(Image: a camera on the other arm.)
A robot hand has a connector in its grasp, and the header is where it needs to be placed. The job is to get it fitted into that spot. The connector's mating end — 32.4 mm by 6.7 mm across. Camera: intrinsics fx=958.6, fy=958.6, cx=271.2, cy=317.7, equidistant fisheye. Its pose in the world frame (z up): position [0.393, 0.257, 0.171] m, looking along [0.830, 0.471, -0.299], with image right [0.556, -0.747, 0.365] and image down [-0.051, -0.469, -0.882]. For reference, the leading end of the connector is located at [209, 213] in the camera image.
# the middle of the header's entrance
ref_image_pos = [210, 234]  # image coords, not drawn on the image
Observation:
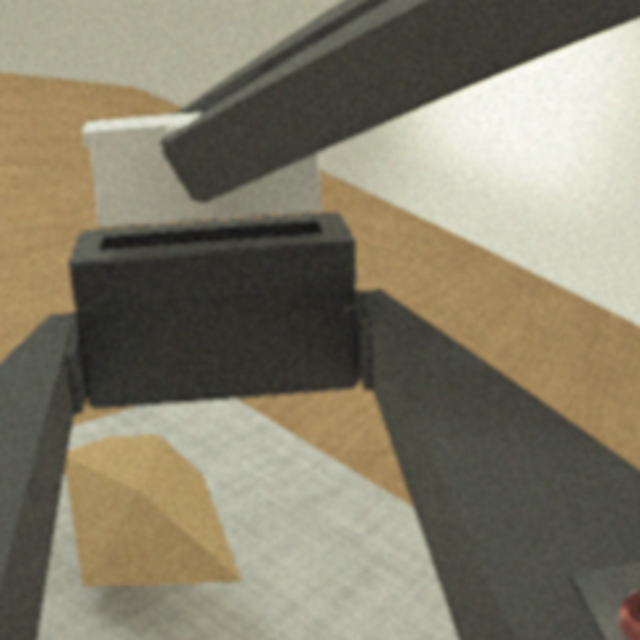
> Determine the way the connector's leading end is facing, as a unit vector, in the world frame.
[0.30, -0.29, -0.91]
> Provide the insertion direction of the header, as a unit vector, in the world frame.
[0.30, -0.29, -0.91]
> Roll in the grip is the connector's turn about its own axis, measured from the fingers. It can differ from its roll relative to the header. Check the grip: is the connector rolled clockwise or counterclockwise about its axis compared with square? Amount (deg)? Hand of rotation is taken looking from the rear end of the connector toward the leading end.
0°
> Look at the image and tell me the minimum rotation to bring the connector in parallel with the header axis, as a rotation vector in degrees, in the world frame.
[0, 0, 0]
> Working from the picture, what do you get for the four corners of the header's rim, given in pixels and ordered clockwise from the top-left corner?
[102, 236], [318, 219], [324, 234], [98, 251]
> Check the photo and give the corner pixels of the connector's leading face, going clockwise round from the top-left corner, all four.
[102, 216], [315, 200], [321, 212], [98, 229]
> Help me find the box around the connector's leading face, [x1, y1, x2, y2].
[98, 200, 321, 229]
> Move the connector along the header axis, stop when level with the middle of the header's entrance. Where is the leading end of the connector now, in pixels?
[210, 234]
